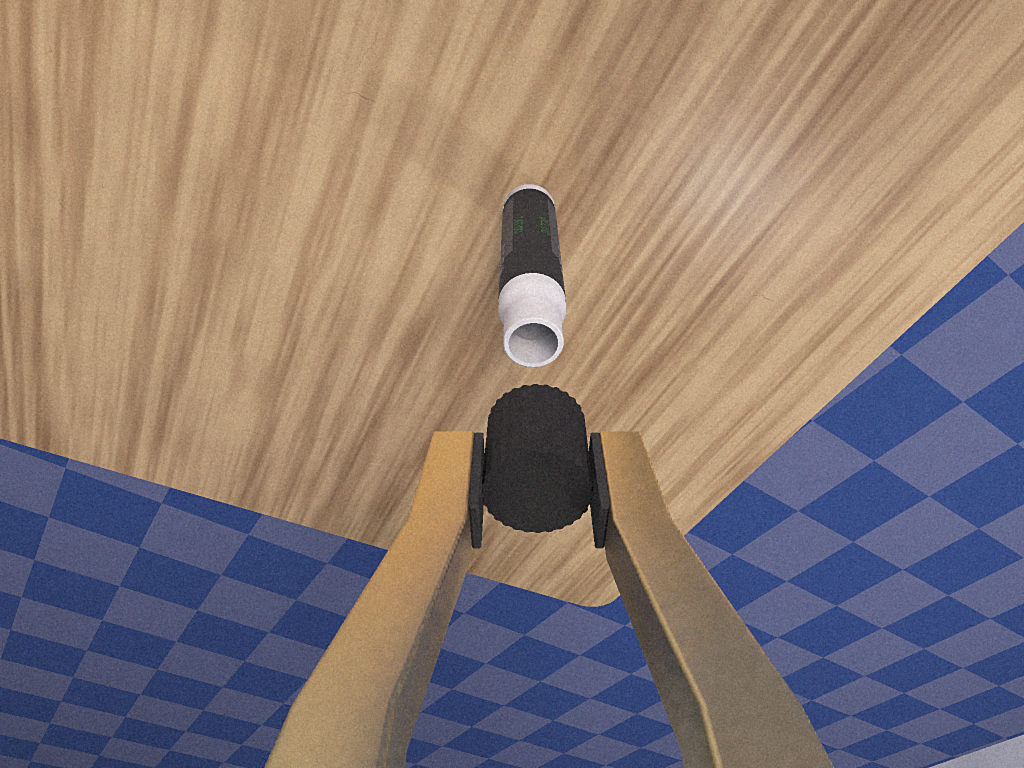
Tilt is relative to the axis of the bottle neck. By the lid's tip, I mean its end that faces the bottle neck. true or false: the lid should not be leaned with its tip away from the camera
true
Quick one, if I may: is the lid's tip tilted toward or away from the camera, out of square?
Away
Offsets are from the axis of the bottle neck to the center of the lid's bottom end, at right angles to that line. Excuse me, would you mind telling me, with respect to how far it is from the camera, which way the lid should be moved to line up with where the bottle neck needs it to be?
Farther from the camera
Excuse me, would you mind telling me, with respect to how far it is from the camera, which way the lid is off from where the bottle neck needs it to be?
Too near the camera
